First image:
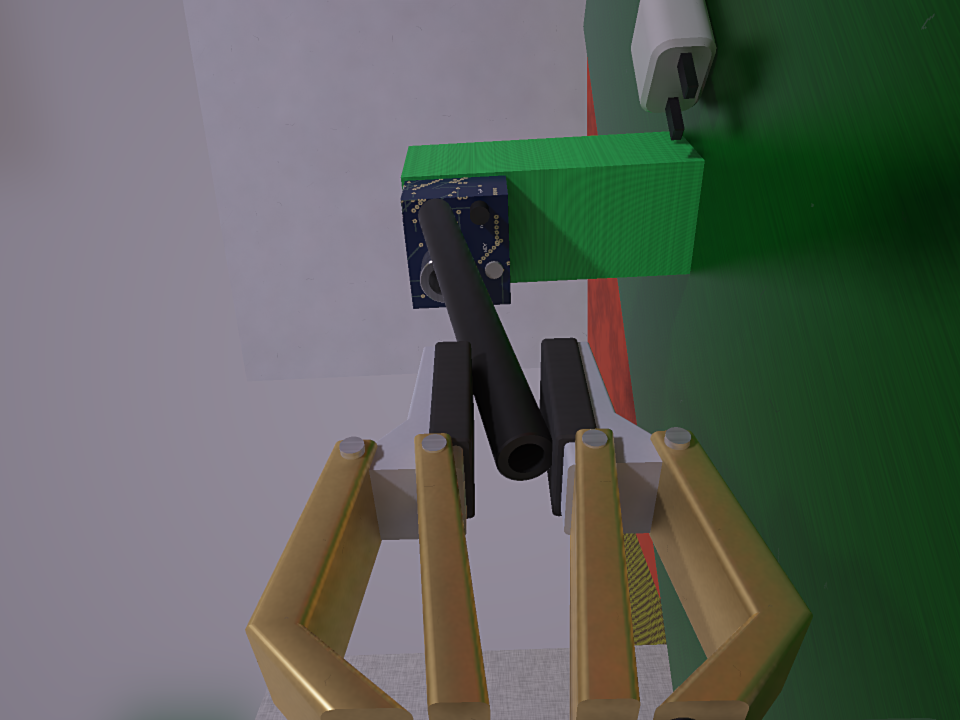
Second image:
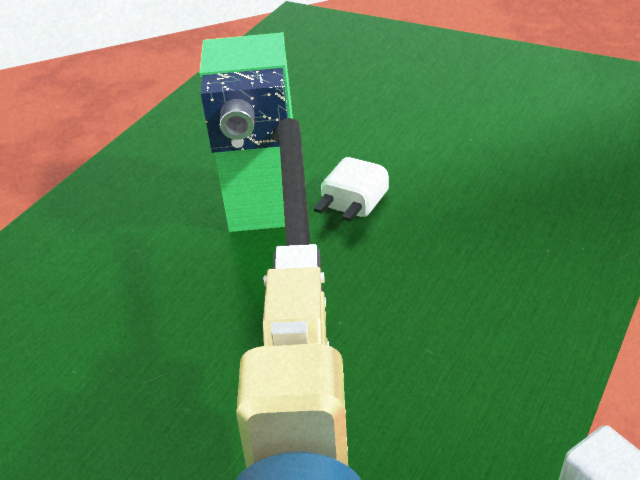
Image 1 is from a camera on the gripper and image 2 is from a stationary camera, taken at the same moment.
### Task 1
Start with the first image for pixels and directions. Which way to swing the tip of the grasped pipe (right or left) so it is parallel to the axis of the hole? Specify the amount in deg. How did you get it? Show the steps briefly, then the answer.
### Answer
Tip at (435, 215)
50 mm back along its center line: (458, 275)
If it were straight, that would be at (428, 279)
The difference has a component of 29.5 px right
At about 3.36 px/mm, that's 29.5 / 3.36 = 8.8 mm
Its back end leans asin(8.8 / 50) = 10° that way, so its tip points left
=> Right, 10°
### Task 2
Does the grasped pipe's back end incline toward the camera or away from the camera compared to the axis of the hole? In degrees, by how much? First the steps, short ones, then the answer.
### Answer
Tip at (435, 215)
50 mm back along its center line: (458, 275)
If it were straight, that would be at (428, 279)
The difference has a component of 5.7 px toward the camera
At about 3.0 px/mm, that's 5.7 / 3.0 = 1.9 mm
Its back end leans asin(1.9 / 50) = 2° that way, so its tip points away from the camera
=> Toward, 2°
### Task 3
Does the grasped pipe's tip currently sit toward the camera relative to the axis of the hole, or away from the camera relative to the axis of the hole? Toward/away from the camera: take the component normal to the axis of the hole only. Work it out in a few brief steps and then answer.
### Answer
The first image: tip at (435, 215), hole at (445, 280)
The second image: tip at (289, 126), hole at (236, 125)
Let g be the gap along the axis, d the offset away from the first image's camera, and s the offset to the right in the first image
s ≈ -5.8 mm
In the first image it looks -23.1 mm out along the axis: 0.46 g + 0.89 d + 0.02 s = -23.1
In the second image it looks -1.1 mm out along the axis: 0.53 g + 0.01 d + 0.85 s = -1.1
Solving: g = 7.8 mm, d = -29.9 mm
=> Toward
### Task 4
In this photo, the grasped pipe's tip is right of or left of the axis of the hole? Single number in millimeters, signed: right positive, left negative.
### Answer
-5.8
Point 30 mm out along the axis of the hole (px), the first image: (442, 320)
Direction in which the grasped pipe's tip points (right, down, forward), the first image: [-0.18, -0.53, 0.83]
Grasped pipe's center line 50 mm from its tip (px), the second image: (294, 190)
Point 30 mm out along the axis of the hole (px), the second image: (235, 154)
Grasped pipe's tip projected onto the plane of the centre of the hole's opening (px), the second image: (288, 119)
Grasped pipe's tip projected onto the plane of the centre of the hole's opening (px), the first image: (436, 207)
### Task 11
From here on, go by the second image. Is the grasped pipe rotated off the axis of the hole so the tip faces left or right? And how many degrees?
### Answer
Left, 2°
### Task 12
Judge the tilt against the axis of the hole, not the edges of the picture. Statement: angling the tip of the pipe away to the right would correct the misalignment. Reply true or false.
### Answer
true
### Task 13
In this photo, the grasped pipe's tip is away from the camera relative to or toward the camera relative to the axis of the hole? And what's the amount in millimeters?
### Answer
Toward, 4.3 mm
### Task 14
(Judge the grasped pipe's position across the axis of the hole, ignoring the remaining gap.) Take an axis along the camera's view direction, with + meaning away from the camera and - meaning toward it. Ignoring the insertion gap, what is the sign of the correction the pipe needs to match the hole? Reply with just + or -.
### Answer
+
